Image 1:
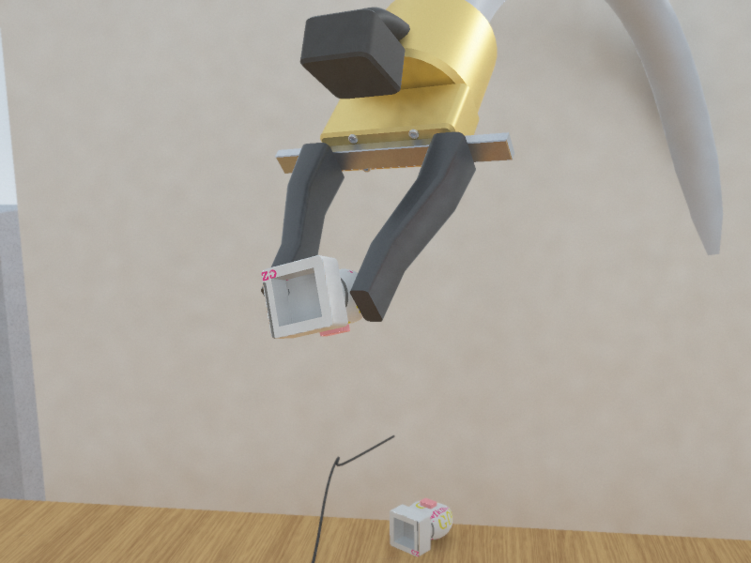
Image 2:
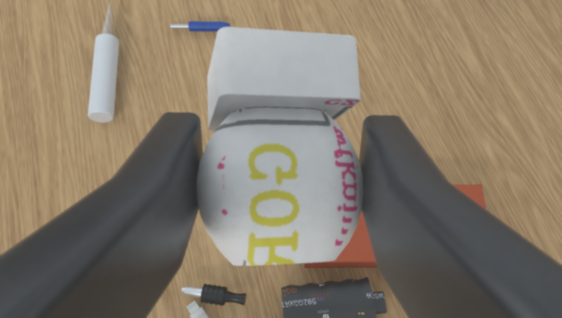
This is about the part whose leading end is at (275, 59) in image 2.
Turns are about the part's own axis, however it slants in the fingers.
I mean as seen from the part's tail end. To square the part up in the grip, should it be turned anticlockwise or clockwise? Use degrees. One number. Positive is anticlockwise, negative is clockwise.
13
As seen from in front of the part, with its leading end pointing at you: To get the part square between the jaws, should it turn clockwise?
Yes
